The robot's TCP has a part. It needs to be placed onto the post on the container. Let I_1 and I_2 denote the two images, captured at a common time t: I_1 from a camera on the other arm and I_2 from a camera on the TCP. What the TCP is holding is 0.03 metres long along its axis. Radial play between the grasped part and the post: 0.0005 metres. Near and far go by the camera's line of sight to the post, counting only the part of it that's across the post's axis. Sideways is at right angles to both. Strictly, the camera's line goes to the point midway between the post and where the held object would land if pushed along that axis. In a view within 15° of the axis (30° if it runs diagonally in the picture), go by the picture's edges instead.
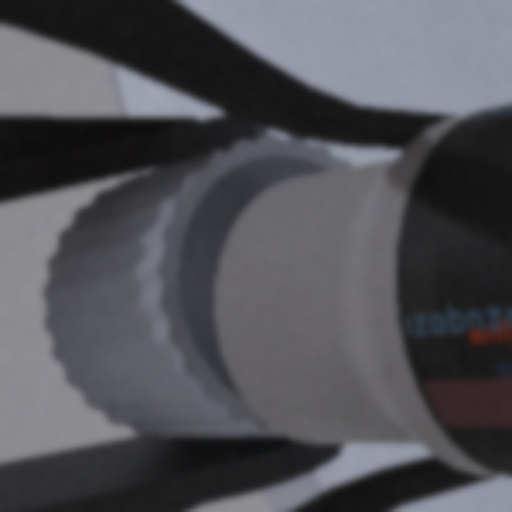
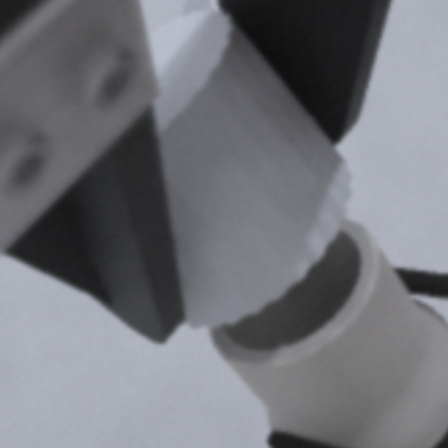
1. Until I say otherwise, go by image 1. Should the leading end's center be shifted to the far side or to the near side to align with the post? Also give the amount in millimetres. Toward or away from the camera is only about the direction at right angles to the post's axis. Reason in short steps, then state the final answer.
Image 1: leading end at (294, 283), post at (318, 309)
Image 2: leading end at (254, 233), post at (289, 285)
Let g be the gap along the axis, d the offset away from image 1's camera, and s the offset downward in image 1
s ≈ -3.3 mm
In image 1 it looks 2.6 mm out along the axis: 0.68 g - 0.73 d - 0.01 s = 2.6
In image 2 it looks 9.8 mm out along the axis: 0.78 g + 0.52 d - 0.34 s = 9.8
Solving: g = 8.3 mm, d = 4.2 mm
Answer: 4.2 mm to the near side
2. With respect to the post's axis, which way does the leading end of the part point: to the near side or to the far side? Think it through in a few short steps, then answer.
Leading end at (294, 283)
30 mm back along its center line: (170, 305)
If it were straight, that would be at (147, 299)
The difference has a component of 22.1 px to the far side
At about 6.1 px/mm, that's 22.1 / 6.1 = 3.6 mm
Its rear end leans asin(3.6 / 30) = 7° that way, so its leading end points to the near side
Answer: near side
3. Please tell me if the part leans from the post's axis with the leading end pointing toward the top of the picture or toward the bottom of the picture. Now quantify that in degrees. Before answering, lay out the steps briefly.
Leading end at (294, 283)
30 mm back along its center line: (170, 305)
If it were straight, that would be at (147, 299)
The difference has a component of 8.0 px toward the bottom of the picture
At about 7.27 px/mm, that's 8.0 / 7.27 = 1.1 mm
Its rear end leans asin(1.1 / 30) = 2° that way, so its leading end points toward the top of the picture
Answer: 2° up
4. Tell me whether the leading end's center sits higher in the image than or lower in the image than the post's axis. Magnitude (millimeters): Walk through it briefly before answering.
Leading end at (294, 283), post at (318, 309)
Gap along the axis ≈ 8.3 mm
Pushed straight on, it lands at (342, 278)
Its miss has a component of 28.6 px toward the top of the picture
Scale that way ≈ 8.63 px/mm
Offset = 28.6 / 8.63 = 3.3 mm
Answer: 3.3 mm higher
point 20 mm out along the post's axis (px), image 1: (209, 318)
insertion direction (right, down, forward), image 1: [0.77, -0.08, -0.63]
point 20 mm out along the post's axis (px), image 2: (225, 199)
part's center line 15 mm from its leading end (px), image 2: (195, 169)
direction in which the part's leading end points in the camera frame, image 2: [0.56, 0.65, 0.51]
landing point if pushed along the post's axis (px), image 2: (279, 267)
